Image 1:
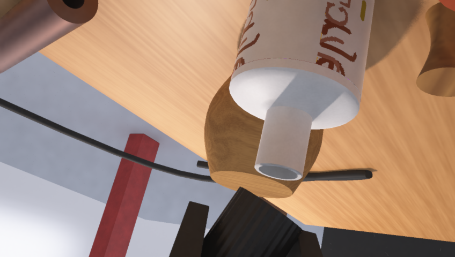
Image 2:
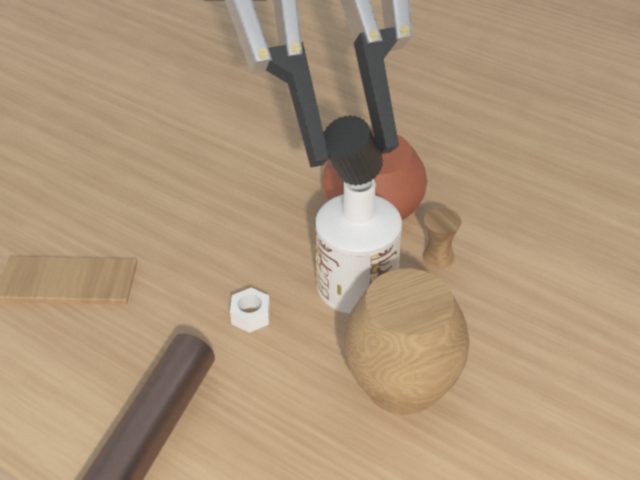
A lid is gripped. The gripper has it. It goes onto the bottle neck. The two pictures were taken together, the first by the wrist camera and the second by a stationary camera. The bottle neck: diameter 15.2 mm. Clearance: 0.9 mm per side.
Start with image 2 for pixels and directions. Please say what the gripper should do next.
Swing the lid's tail end 16 degrees right and 18 degrees away from the camera, pivoting on its leading end. Then push it straight on.
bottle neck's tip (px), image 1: (278, 172)
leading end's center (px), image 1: (270, 208)
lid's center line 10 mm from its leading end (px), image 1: (252, 236)
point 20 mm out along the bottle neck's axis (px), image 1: (265, 235)
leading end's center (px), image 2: (359, 164)
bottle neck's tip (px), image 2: (359, 183)
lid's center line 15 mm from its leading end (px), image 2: (351, 147)
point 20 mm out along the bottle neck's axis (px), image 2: (360, 151)
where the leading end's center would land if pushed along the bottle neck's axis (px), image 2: (359, 183)
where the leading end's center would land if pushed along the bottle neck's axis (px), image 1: (277, 172)

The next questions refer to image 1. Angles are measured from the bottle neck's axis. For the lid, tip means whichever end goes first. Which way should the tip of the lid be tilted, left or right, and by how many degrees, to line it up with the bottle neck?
Left, 23 degrees

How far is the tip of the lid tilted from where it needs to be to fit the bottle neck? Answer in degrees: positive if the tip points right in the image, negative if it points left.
+23°
